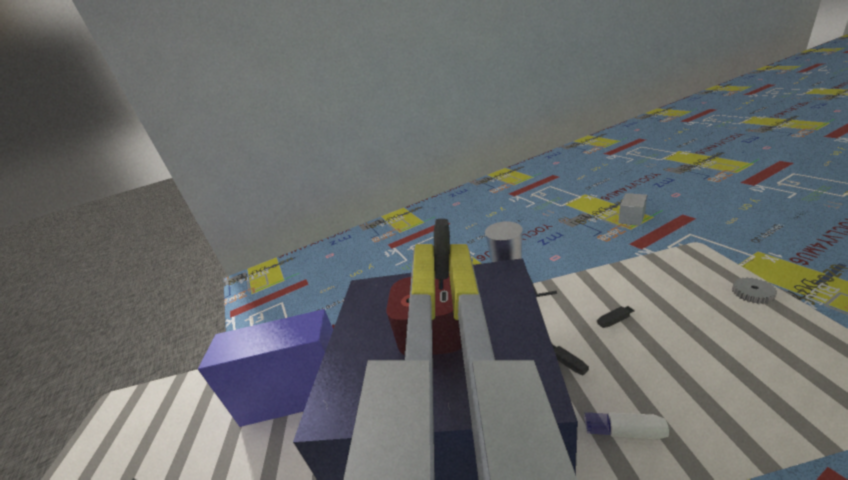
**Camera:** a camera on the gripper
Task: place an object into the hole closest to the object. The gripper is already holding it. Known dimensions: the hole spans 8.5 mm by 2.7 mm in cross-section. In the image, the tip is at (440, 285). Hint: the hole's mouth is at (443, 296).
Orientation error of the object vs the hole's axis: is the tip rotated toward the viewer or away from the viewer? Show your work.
If it were straight, the object would be seen about 53° from end-on
It's seen about 58° from end-on
Its top leans 58 - 53 = 5° away from the viewer, so its tip points toward the viewer
Answer: toward
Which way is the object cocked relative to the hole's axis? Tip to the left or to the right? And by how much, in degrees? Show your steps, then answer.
Tip at (440, 285)
30 mm back along its center line: (441, 233)
If it were straight, that would be at (430, 237)
The difference has a component of 11.6 px to the right
At about 2.06 px/mm, that's 11.6 / 2.06 = 5.6 mm
Its top leans asin(5.6 / 30) = 11° that way, so its tip points to the left
Answer: left, 11 degrees
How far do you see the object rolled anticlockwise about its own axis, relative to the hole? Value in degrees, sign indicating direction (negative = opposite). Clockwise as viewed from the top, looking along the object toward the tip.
3
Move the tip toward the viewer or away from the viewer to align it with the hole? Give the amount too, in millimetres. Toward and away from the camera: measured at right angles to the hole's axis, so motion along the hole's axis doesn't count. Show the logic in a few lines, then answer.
Tip at (440, 285), hole at (443, 296)
Gap along the axis ≈ 9.4 mm
Pushed straight in, it lands at (443, 299)
Its miss has a component of 3.3 px toward the viewer
Scale that way ≈ 1.18 px/mm
Offset = 3.3 / 1.18 = 2.8 mm
Answer: away, 2.8 mm
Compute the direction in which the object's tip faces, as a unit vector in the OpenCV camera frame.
[0.00, 0.90, 0.43]
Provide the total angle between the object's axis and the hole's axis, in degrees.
12 degrees
